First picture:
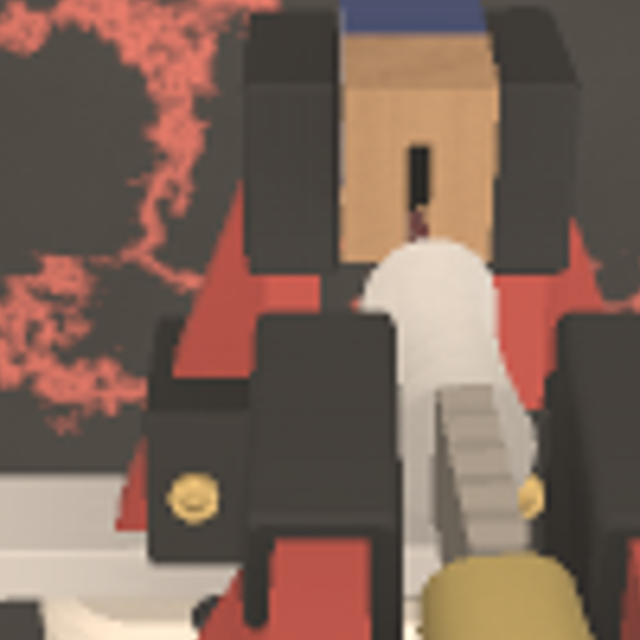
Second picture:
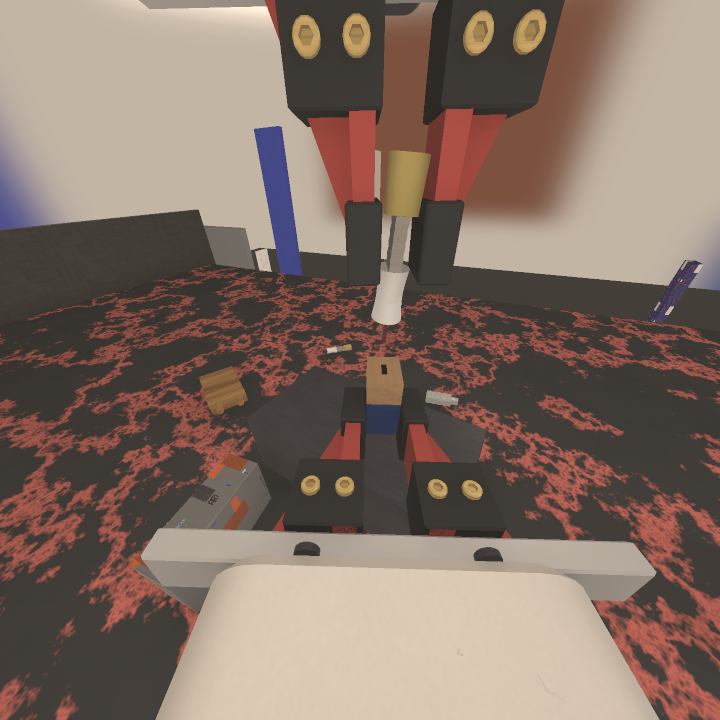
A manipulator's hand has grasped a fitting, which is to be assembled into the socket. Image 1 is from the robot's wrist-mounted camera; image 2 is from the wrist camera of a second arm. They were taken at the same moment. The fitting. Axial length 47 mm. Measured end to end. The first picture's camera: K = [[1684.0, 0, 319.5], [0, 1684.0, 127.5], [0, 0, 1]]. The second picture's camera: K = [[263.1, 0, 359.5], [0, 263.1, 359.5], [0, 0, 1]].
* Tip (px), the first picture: (414,240)
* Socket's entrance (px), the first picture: (419,177)
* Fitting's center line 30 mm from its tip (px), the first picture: (480,543)
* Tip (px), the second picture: (382,338)
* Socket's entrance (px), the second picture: (384,369)
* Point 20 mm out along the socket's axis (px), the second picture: (388,314)
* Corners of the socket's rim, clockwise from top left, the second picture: (381,364), (386,364), (387,374), (381,374)
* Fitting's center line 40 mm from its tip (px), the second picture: (404,190)
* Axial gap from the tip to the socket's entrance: 11.0 mm
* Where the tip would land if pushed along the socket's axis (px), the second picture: (380,366)
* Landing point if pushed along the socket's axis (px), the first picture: (405,161)

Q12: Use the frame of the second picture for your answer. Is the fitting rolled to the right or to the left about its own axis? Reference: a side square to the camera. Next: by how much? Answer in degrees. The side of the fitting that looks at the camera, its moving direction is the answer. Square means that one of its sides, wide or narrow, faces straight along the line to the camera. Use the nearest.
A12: Right, 8 deg

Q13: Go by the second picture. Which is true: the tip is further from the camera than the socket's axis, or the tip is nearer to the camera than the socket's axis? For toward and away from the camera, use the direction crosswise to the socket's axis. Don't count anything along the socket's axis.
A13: Further

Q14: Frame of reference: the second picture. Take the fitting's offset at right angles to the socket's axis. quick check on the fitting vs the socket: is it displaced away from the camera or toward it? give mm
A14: away from the camera, 1.3 mm

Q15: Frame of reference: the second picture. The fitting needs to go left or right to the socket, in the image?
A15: Right

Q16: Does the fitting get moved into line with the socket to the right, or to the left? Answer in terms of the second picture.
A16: right

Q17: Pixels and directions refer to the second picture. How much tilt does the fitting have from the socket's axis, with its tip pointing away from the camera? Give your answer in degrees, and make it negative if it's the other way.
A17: 1
